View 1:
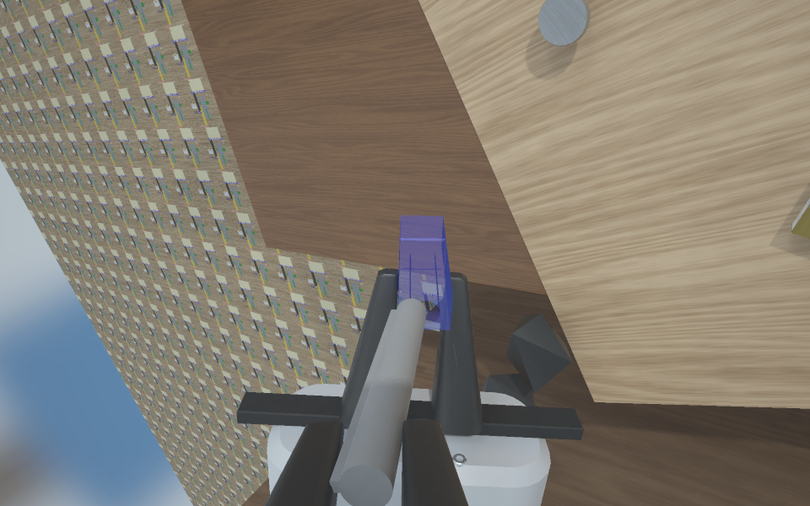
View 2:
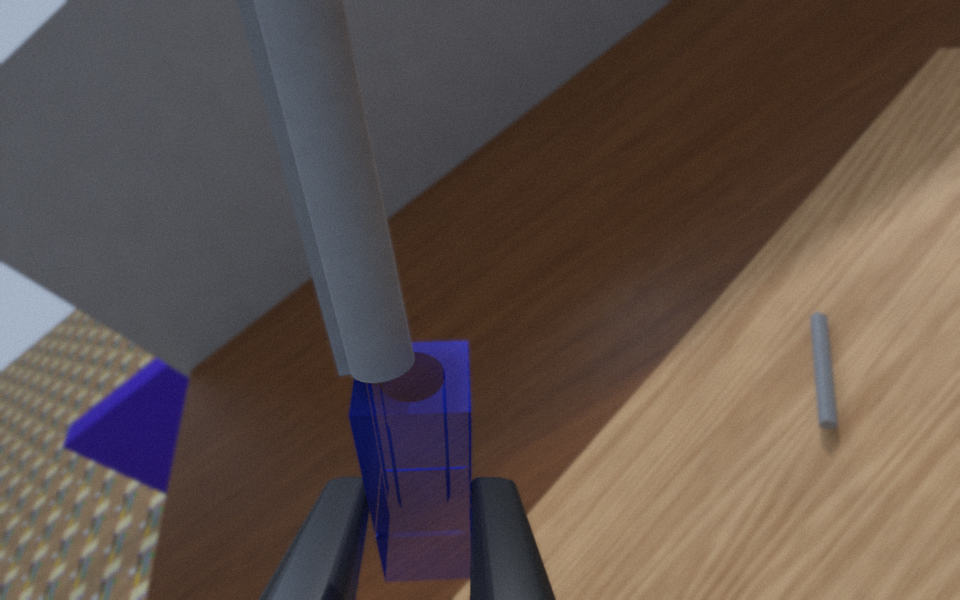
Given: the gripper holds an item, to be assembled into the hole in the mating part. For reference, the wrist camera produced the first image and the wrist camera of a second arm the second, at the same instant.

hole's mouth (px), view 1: (424, 312)
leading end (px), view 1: (411, 312)
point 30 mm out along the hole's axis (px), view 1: (428, 392)
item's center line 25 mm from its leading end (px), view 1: (400, 355)
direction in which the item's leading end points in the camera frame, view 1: [0.12, -0.29, 0.95]
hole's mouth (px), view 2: (411, 376)
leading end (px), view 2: (382, 364)
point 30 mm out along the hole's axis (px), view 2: (391, 179)
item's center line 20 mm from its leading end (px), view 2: (350, 223)
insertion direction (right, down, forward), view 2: [-0.01, 0.75, 0.66]
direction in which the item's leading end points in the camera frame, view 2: [0.12, 0.88, 0.45]
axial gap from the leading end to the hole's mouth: 1.4 mm
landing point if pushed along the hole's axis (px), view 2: (383, 370)
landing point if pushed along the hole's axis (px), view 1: (411, 309)
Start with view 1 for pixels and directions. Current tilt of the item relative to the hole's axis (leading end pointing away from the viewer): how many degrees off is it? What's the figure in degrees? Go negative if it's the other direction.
15
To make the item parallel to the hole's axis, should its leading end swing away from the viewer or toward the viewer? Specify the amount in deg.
15 degrees toward
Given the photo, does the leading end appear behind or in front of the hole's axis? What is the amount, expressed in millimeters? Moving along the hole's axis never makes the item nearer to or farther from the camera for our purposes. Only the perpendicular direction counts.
1.3 mm in front
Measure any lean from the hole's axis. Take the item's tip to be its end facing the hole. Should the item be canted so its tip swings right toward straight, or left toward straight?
Left
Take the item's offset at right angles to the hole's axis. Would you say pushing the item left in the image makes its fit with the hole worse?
Yes
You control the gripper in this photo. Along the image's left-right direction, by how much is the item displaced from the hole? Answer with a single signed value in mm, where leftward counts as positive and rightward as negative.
+3.8 mm
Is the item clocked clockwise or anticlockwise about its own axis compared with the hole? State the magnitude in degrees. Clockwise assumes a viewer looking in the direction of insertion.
6 degrees anticlockwise
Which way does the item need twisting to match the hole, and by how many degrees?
Clockwise, 6°
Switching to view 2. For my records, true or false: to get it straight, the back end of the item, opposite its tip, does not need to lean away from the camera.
True
